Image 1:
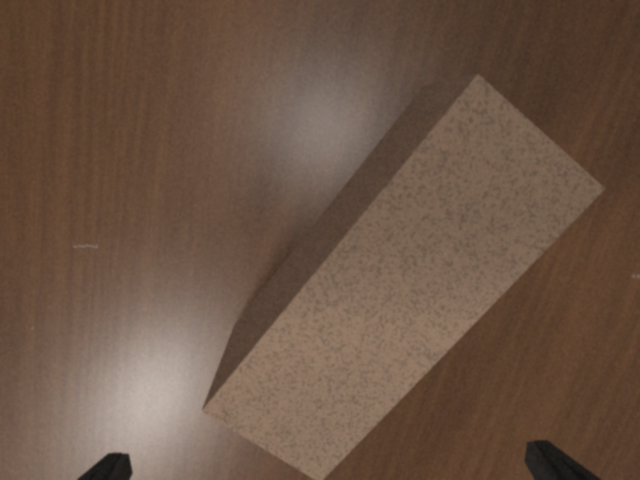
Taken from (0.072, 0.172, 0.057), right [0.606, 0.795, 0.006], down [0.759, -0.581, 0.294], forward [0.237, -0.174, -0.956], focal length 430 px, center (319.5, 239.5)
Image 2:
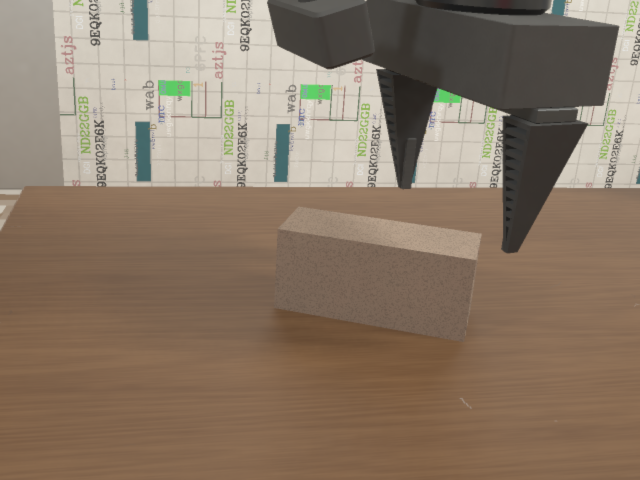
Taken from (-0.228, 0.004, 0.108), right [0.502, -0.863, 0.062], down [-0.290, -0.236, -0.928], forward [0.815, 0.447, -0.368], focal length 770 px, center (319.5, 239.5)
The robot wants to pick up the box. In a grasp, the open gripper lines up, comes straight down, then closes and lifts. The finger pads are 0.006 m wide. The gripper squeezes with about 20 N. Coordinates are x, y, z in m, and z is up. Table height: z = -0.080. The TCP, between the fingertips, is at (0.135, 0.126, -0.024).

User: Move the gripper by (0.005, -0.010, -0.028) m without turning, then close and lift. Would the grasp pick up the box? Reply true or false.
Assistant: false

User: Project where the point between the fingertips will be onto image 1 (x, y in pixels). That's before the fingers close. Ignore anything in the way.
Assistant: (308, 414)

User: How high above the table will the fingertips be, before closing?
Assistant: 0.029 m

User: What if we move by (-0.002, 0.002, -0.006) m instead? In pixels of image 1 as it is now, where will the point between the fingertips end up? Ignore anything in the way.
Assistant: (329, 427)

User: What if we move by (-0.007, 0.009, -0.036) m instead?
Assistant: (336, 336)
